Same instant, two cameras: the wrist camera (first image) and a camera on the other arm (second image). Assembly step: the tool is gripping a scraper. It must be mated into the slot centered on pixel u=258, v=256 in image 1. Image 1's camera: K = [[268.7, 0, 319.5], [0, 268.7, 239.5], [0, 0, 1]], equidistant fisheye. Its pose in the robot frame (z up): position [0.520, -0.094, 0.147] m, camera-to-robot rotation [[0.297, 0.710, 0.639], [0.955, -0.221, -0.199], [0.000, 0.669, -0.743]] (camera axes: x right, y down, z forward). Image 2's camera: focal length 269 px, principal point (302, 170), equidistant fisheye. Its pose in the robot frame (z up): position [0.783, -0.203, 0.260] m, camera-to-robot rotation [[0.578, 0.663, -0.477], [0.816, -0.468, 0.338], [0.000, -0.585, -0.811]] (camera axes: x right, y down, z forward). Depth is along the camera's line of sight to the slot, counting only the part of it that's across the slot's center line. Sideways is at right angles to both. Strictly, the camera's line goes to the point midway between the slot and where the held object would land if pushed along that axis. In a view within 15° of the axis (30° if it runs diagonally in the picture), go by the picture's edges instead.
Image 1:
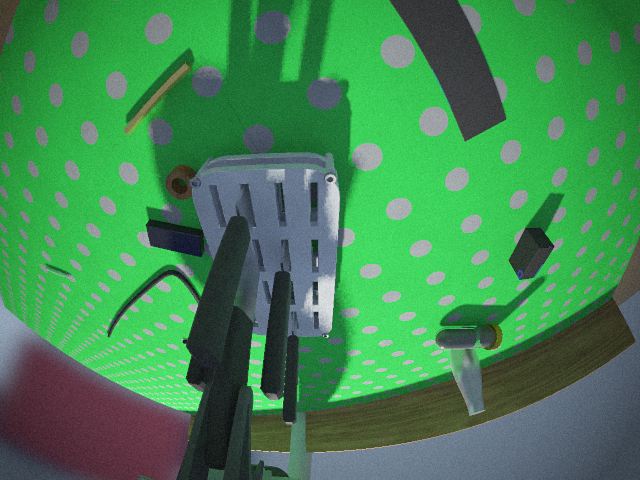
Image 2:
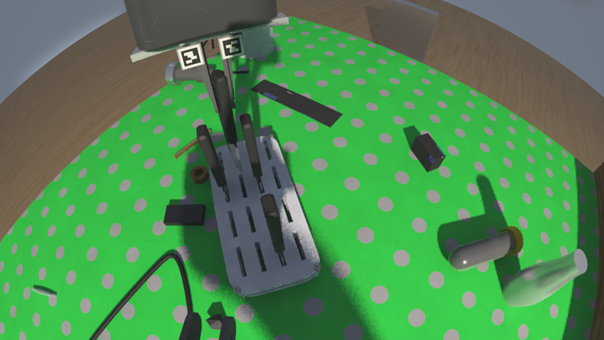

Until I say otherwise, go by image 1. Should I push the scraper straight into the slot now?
Not yet. Swing the scraper's tail end 3 degrees to the left, pivoting on its leading end. Turn it 14 degrees clockwise, as seen from its tail end. Move the scraper 5.5 mm to the right and 15.7 mm away from the viewer. Then slide it straight in.
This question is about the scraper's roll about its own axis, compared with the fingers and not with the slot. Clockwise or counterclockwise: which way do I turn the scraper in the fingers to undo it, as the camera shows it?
clockwise
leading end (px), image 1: (251, 249)
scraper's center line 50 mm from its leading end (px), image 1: (238, 324)
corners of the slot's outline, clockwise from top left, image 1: (251, 240), (258, 240), (265, 271), (259, 271)
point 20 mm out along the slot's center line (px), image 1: (253, 280)
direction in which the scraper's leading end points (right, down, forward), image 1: [-0.05, -0.67, 0.74]
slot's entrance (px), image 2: (242, 185)
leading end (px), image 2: (237, 167)
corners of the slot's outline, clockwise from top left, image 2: (238, 175), (242, 174), (247, 196), (243, 197)
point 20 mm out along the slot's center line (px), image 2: (238, 174)
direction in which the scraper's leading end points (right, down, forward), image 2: [-0.05, 0.59, 0.80]
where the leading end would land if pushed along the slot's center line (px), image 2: (239, 173)
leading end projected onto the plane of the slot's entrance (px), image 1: (254, 237)
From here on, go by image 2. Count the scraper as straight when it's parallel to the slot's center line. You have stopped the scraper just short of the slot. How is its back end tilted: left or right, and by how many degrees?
Right, 3°
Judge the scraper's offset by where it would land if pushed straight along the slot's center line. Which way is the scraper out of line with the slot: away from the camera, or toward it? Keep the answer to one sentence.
It is out of line away from the camera.
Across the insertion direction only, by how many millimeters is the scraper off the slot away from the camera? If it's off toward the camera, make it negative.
+16.6 mm
